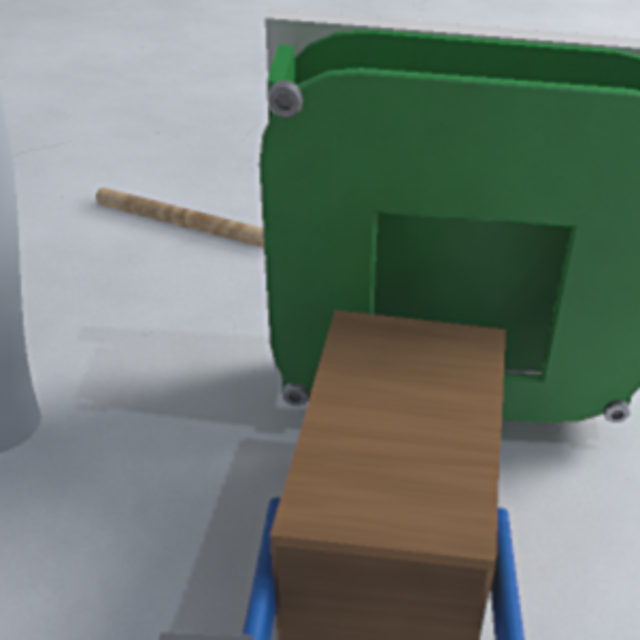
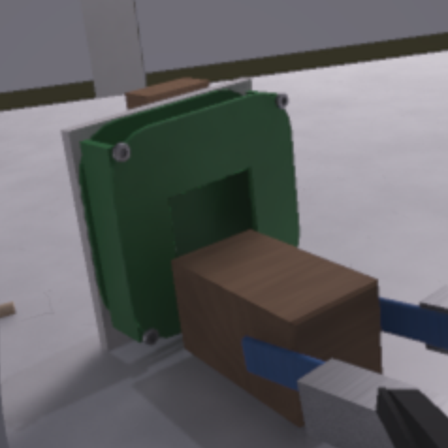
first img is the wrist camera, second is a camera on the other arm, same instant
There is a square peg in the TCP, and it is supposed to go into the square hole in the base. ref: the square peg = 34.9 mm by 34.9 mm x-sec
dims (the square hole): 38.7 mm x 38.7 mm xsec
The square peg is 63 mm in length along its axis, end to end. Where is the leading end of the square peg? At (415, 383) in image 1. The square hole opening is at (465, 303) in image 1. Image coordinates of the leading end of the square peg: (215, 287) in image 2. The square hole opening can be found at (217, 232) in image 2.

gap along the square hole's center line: 7 mm
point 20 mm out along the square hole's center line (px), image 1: (469, 362)
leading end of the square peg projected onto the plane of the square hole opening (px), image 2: (203, 282)
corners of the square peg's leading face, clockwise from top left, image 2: (172, 261), (246, 232), (255, 311), (184, 343)
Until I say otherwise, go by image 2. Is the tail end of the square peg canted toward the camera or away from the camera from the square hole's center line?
toward
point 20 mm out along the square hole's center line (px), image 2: (255, 245)
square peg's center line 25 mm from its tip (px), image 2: (259, 310)
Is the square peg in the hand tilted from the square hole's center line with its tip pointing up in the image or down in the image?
up
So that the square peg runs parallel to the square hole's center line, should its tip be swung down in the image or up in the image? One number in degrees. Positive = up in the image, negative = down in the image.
-3
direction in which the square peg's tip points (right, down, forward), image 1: [0.08, -0.67, 0.73]
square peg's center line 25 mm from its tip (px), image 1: (402, 462)
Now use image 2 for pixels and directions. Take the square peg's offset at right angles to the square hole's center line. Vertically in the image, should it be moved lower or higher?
Higher
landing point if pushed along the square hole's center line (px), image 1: (415, 363)
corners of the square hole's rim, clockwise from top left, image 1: (377, 215), (572, 228), (541, 379), (371, 369)
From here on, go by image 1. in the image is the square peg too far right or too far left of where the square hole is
too far left
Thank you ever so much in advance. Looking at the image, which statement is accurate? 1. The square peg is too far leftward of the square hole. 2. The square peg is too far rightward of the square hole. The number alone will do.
1
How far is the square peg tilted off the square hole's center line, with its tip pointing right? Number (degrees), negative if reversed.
+5
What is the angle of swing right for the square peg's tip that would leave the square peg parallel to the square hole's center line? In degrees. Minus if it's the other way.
-5
